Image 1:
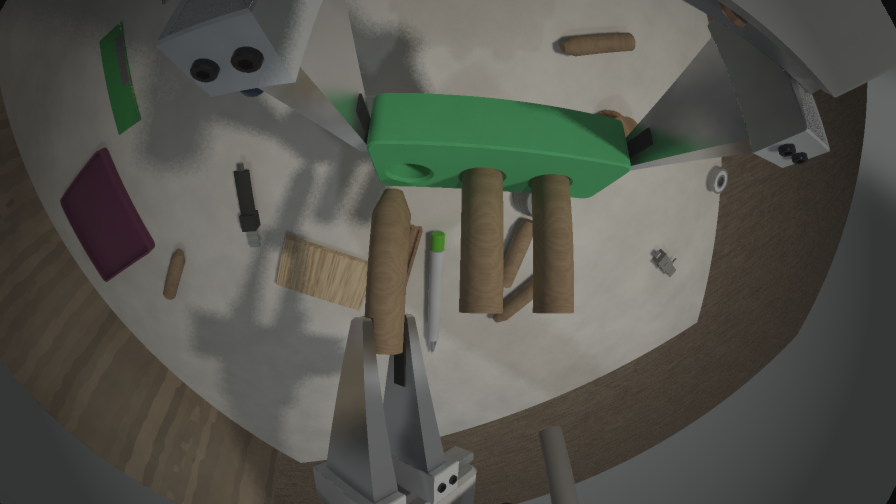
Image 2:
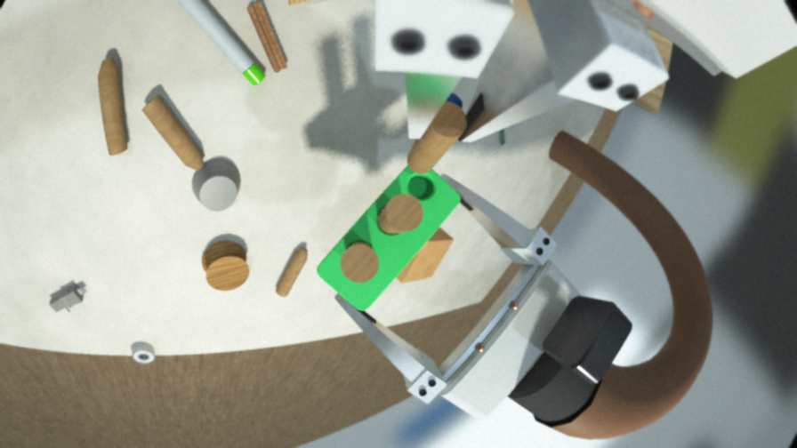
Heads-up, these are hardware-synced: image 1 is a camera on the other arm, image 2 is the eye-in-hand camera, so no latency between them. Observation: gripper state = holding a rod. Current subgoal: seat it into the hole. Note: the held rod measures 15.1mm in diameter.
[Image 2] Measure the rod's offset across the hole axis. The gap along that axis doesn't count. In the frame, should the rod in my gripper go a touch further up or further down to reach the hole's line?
down
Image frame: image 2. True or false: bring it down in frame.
True
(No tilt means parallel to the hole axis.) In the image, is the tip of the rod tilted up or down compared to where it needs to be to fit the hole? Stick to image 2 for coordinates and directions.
down
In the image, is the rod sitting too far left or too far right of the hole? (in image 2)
Left
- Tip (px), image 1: (393, 191)
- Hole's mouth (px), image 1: (409, 173)
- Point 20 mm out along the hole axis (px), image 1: (406, 226)
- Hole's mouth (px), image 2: (421, 186)
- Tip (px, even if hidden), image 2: (417, 165)
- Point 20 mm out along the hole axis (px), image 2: (429, 179)
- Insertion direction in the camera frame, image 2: [-0.12, 0.03, 0.99]
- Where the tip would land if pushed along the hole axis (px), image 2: (416, 167)
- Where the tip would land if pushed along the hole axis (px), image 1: (394, 182)
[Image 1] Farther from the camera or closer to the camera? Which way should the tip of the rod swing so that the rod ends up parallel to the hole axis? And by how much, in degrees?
Farther, 2 degrees
